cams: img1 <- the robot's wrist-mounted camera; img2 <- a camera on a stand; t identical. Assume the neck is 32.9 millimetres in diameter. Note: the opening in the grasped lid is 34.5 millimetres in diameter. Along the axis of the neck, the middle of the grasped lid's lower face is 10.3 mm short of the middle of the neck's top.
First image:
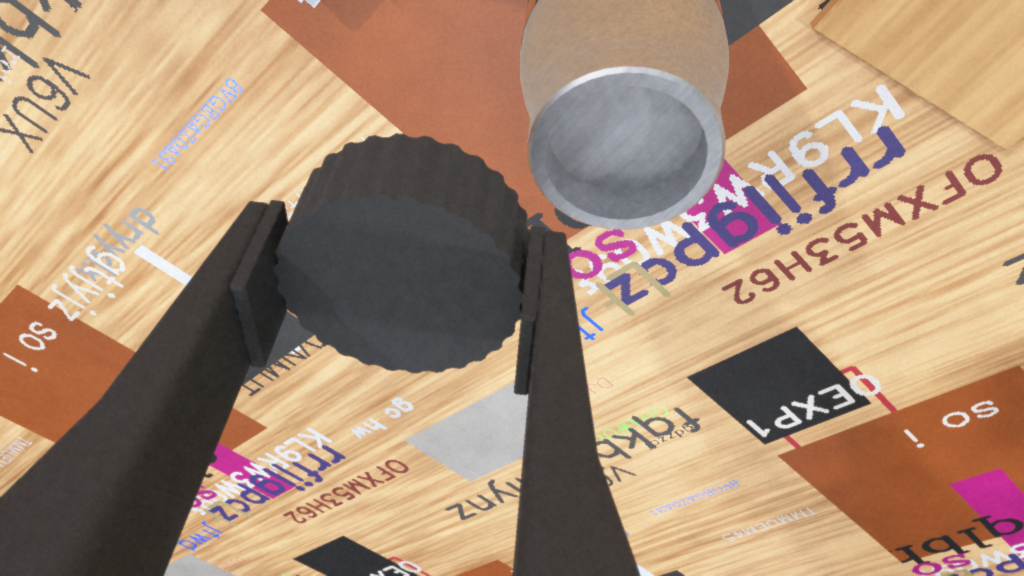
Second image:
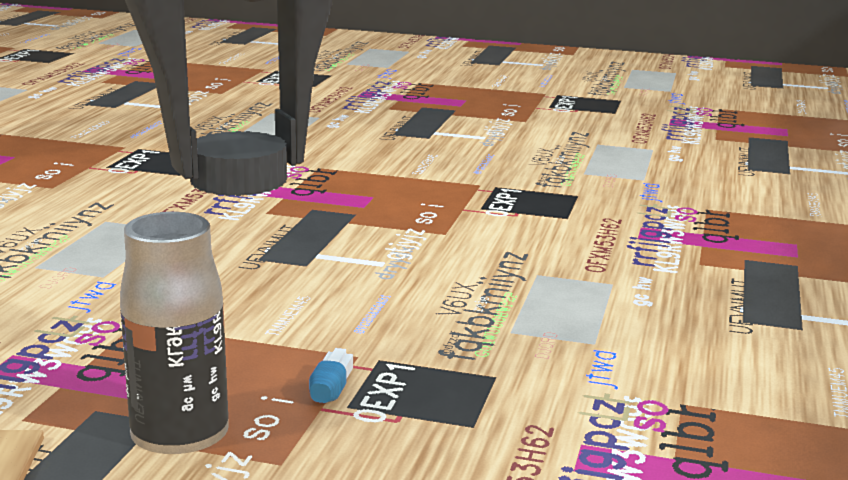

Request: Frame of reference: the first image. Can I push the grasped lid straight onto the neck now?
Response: Not yet. Shift the grasped lid 33.4 mm right and 13.0 mm towards the camera. Then slide it straight on.

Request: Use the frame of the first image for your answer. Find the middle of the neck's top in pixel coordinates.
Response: (624, 157)

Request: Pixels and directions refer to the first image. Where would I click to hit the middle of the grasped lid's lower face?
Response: (415, 230)

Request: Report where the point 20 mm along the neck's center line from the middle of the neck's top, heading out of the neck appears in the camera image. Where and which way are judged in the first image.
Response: (626, 235)

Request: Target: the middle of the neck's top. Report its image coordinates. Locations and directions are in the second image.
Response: (167, 225)

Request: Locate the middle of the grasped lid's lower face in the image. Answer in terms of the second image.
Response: (239, 180)

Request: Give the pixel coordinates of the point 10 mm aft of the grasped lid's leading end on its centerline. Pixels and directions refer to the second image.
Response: (238, 156)

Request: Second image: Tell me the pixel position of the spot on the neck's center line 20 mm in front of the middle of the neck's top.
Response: (164, 176)

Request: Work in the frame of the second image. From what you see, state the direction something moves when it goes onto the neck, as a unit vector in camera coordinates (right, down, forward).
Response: [-0.02, 0.93, 0.36]

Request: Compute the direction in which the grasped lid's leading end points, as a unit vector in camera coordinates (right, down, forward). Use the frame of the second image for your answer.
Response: [-0.02, 0.93, 0.36]

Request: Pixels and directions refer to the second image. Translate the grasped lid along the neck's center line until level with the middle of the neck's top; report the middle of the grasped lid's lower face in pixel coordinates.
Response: (239, 203)

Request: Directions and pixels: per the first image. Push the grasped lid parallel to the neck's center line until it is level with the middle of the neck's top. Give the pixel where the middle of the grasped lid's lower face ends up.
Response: (425, 193)

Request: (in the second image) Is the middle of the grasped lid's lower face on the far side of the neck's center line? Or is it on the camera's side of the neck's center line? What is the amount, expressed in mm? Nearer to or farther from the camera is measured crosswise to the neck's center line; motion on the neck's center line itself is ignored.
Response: 21.3 mm to the far side

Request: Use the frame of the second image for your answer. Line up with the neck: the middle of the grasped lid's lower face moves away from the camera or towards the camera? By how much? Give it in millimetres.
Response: 21.3 mm towards
